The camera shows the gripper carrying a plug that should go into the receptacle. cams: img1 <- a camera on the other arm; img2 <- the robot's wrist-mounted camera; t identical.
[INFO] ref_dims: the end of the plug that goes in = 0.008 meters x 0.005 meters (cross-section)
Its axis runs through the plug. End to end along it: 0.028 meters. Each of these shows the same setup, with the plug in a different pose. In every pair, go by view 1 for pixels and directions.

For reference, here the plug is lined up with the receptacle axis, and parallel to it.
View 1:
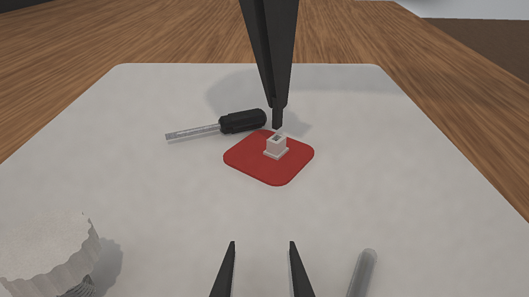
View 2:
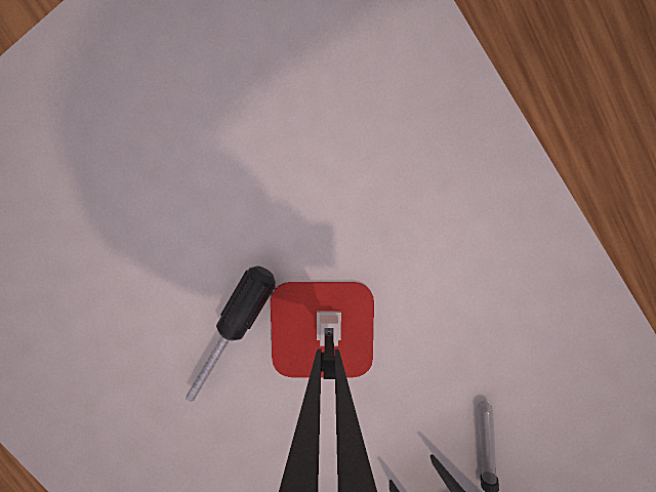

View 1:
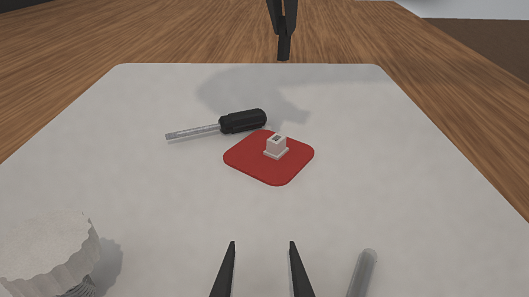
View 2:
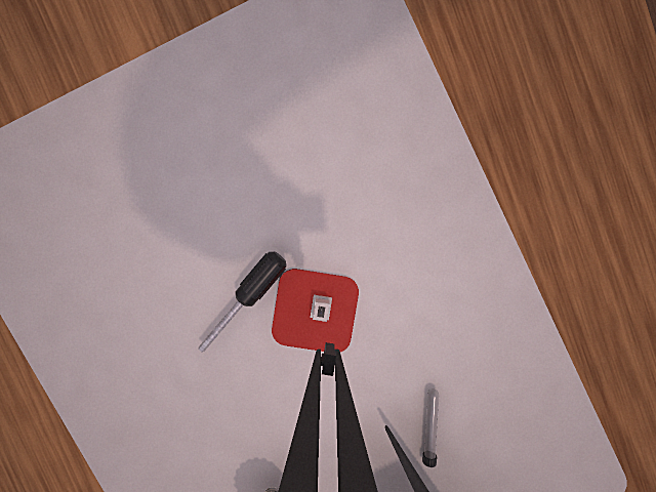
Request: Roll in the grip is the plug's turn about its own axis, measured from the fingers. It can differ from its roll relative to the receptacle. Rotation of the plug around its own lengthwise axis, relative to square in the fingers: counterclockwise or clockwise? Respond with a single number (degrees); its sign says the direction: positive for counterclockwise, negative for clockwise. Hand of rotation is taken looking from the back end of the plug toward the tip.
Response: -9
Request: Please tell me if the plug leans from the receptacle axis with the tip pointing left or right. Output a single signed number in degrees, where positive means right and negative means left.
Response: -2
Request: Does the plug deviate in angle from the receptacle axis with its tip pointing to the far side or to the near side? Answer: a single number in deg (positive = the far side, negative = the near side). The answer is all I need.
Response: -7
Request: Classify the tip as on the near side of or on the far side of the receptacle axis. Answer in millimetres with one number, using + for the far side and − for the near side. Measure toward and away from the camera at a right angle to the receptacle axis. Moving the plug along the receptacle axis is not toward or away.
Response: -5
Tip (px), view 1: [283, 60]
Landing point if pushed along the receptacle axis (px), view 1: [279, 141]
